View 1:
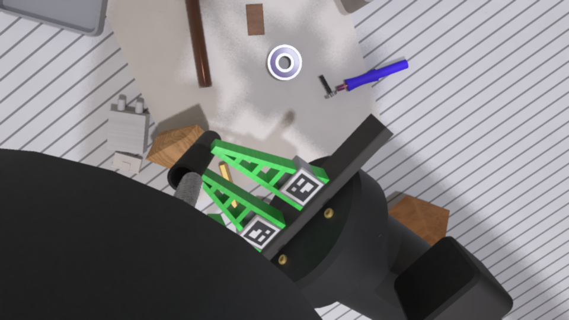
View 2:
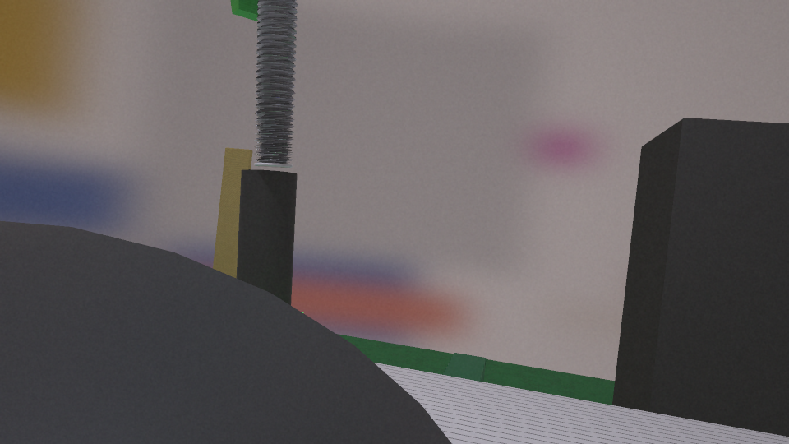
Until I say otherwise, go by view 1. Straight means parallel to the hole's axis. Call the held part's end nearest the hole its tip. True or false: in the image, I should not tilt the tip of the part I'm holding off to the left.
True

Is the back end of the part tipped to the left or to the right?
right

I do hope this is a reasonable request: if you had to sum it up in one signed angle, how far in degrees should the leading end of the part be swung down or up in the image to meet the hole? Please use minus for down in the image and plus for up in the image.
-3°

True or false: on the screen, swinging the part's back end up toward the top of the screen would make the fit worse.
False

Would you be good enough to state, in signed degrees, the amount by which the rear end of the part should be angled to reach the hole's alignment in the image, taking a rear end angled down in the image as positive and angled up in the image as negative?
-3°

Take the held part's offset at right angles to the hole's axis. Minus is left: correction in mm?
-4 mm

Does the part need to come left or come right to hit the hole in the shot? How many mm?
Left, 4 mm

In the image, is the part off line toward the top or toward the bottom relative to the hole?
Toward the bottom
